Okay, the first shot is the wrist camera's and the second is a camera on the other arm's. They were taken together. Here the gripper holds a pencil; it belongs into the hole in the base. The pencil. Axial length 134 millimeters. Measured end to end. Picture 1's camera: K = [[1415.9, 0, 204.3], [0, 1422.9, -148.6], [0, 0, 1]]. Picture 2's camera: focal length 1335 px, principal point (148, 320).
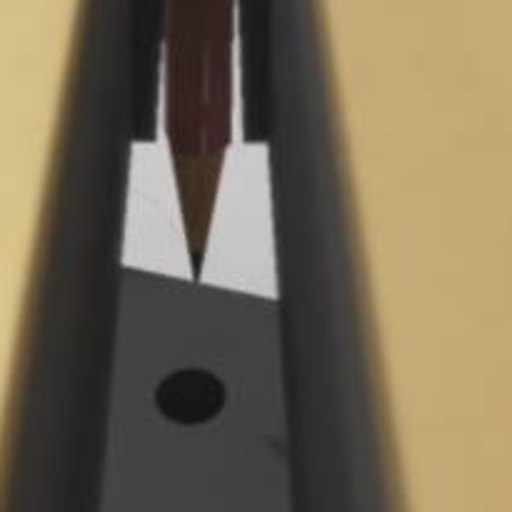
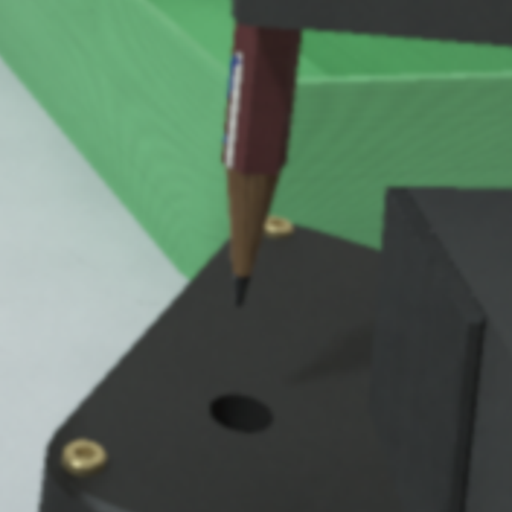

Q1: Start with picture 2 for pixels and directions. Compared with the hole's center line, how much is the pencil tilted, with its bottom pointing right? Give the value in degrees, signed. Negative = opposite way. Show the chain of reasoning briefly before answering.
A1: Bottom at (238, 306)
20 mm back along its center line: (257, 134)
If it were straight, that would be at (273, 139)
The difference has a component of 16.8 px left
At about 9.78 px/mm, that's 16.8 / 9.78 = 1.7 mm
Its rear end leans asin(1.7 / 20) = 5° that way, so its bottom points right
So: 5
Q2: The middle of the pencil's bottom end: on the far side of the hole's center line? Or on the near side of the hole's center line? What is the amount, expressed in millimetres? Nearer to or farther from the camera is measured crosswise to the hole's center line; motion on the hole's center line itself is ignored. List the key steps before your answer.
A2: Picture 2: bottom at (238, 306), hole at (241, 413)
Picture 1: bottom at (196, 279), hole at (190, 395)
Let g be the gap along the axis, d the offset away from picture 2's camera, and s the offset to the right in picture 2
s ≈ -2.8 mm
In picture 2 it looks 11.4 mm out along the axis: 0.83 g + 0.56 d + 0.01 s = 11.4
In picture 1 it looks 1.2 mm across the axis (right is positive): 0.99 d - 0.14 s = 1.2
Solving: g = 13.2 mm, d = 0.8 mm
So: 0.8 mm to the far side
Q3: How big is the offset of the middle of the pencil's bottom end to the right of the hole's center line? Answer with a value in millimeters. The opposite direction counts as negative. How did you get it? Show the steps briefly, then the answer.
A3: Bottom at (238, 306), hole at (241, 413)
Gap along the axis ≈ 13.3 mm
Pushed straight in, it lands at (218, 404)
Its miss has a component of 24.2 px left
Scale that way ≈ 8.74 px/mm
Offset = 24.2 / 8.74 = 2.8 mm
So: -2.8
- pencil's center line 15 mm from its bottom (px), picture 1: (197, 154)
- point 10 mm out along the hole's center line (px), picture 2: (257, 340)
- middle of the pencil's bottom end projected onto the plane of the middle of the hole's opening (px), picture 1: (200, 375)
